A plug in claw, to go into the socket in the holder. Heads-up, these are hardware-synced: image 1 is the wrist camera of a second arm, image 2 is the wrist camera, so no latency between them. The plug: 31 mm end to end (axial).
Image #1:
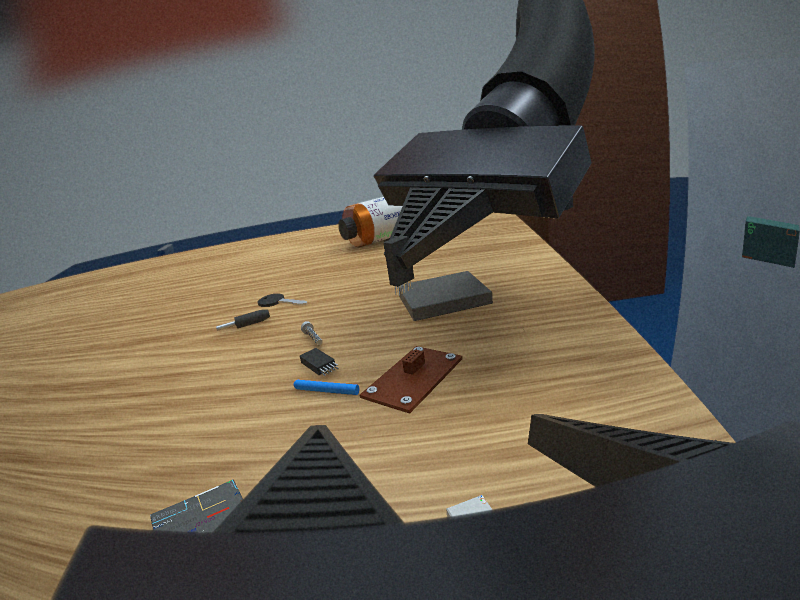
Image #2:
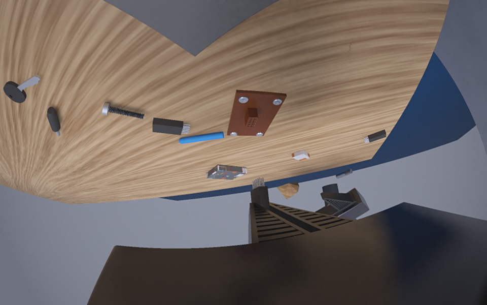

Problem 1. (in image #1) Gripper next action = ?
Twist the plug 10° counterclockwise, as seen from its tail end. Then push it straight in.

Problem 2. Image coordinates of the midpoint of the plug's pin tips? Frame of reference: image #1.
(403, 291)

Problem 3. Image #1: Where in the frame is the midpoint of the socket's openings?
(412, 355)

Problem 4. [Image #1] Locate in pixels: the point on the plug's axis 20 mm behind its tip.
(398, 258)

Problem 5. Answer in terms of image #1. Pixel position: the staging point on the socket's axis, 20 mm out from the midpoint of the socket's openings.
(408, 326)

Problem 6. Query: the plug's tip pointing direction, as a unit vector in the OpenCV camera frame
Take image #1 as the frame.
[0.14, 0.91, 0.39]

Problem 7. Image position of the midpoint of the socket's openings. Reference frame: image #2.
(251, 123)

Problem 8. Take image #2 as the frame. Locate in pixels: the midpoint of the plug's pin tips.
(257, 179)

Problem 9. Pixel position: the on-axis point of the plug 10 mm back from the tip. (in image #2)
(259, 194)

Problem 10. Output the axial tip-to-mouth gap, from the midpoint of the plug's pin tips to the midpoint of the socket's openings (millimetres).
42.3

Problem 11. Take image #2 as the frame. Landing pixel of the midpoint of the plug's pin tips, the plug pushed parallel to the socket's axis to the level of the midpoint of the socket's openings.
(251, 123)

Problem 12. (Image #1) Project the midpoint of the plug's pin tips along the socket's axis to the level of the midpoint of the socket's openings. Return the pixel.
(413, 355)
